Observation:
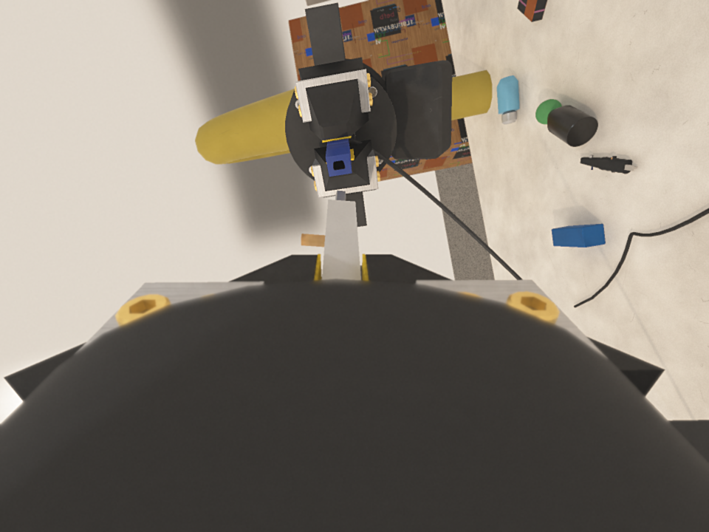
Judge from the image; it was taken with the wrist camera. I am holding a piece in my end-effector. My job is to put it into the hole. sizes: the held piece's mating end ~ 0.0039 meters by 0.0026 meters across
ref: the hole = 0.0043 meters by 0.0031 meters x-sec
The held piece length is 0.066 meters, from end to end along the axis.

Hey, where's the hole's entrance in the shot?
(338, 165)
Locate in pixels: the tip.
(340, 193)
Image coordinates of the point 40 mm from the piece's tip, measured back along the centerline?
(340, 258)
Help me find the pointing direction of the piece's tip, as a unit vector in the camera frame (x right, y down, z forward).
[-0.02, -0.61, 0.79]
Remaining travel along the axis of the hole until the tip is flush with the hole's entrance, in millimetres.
10.8 mm
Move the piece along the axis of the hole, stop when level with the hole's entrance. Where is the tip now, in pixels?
(341, 182)
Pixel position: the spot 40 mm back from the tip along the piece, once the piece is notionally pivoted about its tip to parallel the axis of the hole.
(340, 258)
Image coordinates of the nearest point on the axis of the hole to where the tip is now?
(338, 176)
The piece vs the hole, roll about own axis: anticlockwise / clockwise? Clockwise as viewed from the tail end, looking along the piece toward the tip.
clockwise
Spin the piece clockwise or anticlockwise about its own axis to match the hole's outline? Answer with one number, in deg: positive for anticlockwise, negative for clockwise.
+14
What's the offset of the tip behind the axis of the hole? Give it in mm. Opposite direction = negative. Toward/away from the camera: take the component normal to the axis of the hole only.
+6.5
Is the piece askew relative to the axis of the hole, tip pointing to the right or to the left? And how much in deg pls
0°
